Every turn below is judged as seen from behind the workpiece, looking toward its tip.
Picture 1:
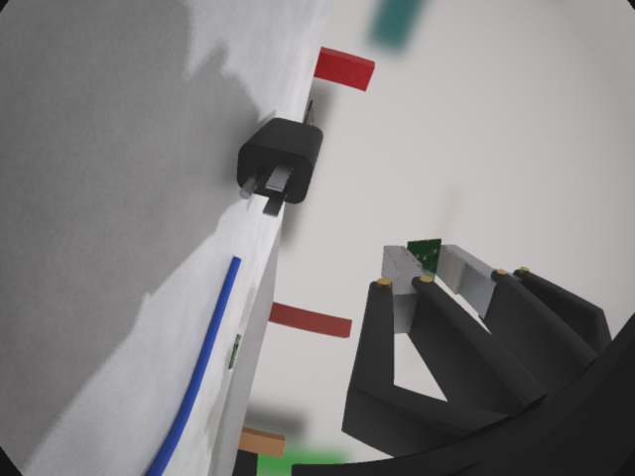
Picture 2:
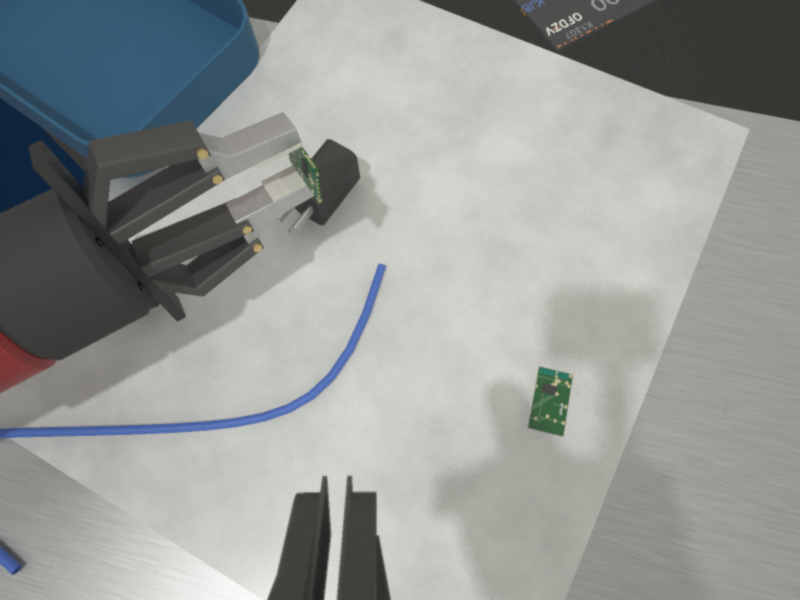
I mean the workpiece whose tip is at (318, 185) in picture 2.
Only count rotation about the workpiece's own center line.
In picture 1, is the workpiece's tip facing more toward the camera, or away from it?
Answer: away

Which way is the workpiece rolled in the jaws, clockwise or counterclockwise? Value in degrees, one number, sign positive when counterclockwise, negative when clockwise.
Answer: 12

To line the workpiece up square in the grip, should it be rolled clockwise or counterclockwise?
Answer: clockwise
